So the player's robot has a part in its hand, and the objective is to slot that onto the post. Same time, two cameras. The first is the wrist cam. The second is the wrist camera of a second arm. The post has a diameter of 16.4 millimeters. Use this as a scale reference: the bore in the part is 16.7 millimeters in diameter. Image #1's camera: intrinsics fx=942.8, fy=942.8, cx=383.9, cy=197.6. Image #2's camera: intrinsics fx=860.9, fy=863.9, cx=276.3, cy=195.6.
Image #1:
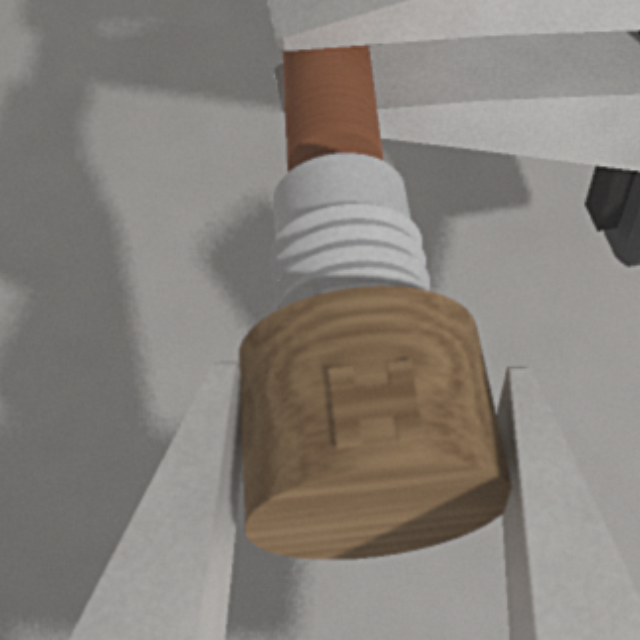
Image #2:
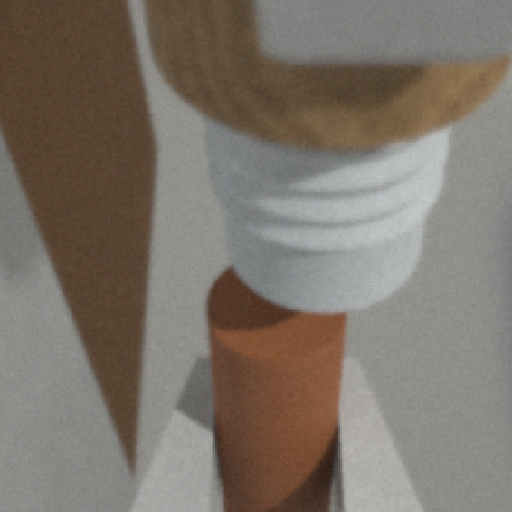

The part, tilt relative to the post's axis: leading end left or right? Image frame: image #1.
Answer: left
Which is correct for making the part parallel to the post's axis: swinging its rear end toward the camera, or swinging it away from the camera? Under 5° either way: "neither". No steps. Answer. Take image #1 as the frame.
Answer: neither
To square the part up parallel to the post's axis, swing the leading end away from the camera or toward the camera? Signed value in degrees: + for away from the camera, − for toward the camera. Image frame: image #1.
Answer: 1
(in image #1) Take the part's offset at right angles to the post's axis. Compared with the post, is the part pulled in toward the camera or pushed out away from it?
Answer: Pulled in
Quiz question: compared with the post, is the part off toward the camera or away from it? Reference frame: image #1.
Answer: Toward it
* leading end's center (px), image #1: [339, 196]
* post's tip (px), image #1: [335, 165]
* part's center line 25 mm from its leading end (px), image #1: [357, 332]
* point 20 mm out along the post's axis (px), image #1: [343, 261]
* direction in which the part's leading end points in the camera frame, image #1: [-0.13, -0.77, 0.62]
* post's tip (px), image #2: [276, 303]
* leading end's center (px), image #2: [322, 236]
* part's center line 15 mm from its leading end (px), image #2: [326, 129]
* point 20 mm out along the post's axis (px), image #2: [276, 173]
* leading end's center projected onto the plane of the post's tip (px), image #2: [319, 303]
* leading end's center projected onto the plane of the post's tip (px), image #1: [334, 145]
